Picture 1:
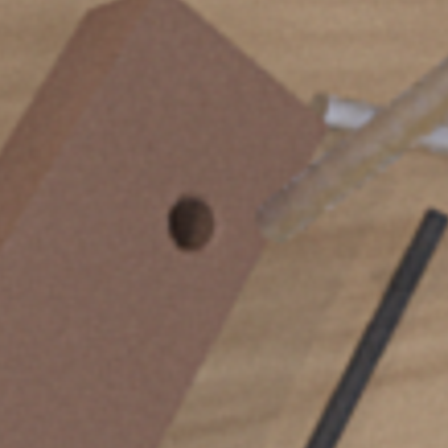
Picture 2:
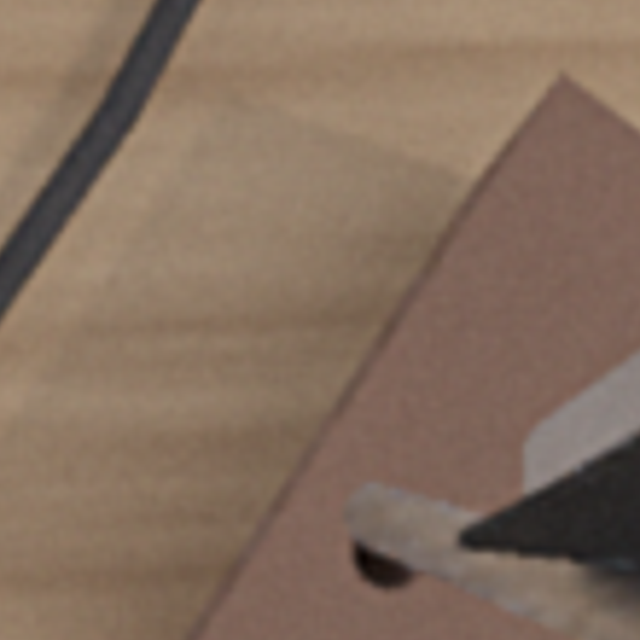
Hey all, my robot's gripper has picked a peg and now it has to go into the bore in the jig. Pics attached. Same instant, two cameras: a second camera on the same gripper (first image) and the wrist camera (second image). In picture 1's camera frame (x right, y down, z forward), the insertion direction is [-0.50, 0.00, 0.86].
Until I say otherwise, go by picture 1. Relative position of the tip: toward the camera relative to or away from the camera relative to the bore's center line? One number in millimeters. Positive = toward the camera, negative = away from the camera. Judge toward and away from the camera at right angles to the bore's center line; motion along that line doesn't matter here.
-4
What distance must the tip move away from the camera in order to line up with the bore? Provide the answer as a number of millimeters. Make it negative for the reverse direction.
-4
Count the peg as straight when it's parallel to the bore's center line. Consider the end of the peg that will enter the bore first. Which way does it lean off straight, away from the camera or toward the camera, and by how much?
Toward the camera, 3°
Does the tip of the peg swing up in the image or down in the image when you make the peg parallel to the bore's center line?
up
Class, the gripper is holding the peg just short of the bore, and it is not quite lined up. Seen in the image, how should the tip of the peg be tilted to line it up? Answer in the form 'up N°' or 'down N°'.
up 23°
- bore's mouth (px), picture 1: (194, 223)
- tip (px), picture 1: (274, 222)
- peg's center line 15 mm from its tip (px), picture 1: (365, 152)
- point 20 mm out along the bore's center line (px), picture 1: (309, 218)
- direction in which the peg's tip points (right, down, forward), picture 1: [-0.49, 0.39, 0.78]
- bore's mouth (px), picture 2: (388, 551)
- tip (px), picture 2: (373, 514)
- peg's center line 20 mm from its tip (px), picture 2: (462, 548)
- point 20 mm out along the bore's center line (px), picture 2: (491, 462)
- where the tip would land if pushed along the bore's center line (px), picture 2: (336, 548)
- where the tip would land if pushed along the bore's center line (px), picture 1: (228, 224)
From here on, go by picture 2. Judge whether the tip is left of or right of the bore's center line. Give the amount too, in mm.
left, 4 mm
